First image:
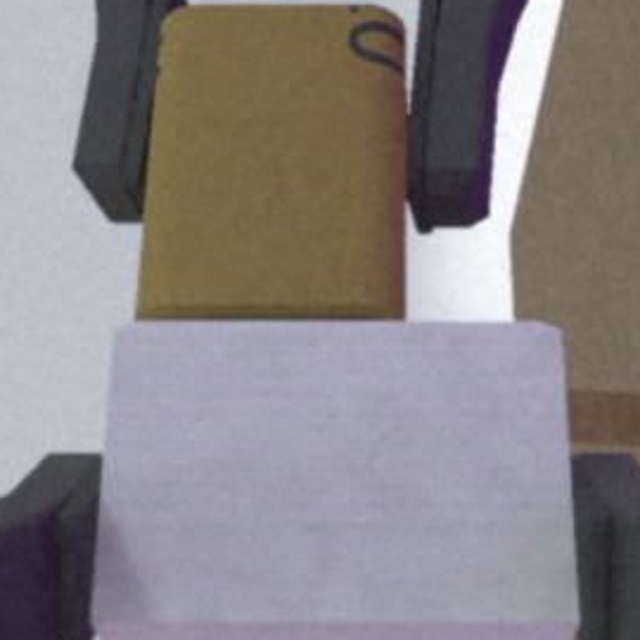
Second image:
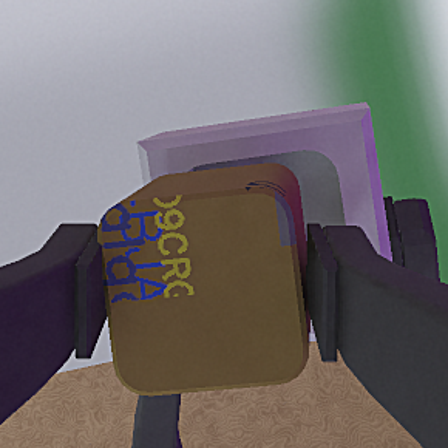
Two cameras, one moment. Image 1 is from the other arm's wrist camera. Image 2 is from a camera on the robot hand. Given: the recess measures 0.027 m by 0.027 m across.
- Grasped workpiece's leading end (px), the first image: [275, 369]
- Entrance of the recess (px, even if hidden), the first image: [336, 396]
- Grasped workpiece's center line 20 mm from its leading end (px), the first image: [283, 197]
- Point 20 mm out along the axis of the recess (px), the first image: [337, 221]
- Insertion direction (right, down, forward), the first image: [0.00, 0.89, -0.45]
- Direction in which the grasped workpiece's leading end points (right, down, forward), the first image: [-0.02, 0.89, -0.45]
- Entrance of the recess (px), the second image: [264, 237]
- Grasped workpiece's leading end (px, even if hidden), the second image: [227, 246]
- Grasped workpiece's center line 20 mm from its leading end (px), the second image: [214, 269]
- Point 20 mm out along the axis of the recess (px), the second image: [254, 260]
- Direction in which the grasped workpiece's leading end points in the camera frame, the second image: [0.11, -0.04, 0.99]
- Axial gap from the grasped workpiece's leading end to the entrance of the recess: 3 mm
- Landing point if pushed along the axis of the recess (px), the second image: [229, 243]
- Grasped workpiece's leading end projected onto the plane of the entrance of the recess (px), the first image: [275, 396]
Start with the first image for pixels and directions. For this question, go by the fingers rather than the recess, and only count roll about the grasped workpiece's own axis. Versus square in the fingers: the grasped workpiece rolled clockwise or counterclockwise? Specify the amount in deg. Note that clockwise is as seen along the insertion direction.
Counterclockwise, 7°
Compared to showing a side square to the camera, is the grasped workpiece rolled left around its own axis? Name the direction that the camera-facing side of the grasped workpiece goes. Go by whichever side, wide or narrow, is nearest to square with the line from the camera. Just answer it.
Yes
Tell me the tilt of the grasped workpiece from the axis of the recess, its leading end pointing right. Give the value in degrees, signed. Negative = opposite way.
-1
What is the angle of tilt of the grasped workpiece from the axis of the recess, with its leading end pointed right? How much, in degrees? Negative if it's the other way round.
-1
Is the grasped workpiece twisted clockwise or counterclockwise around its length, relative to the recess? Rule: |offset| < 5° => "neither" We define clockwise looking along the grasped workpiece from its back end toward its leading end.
neither
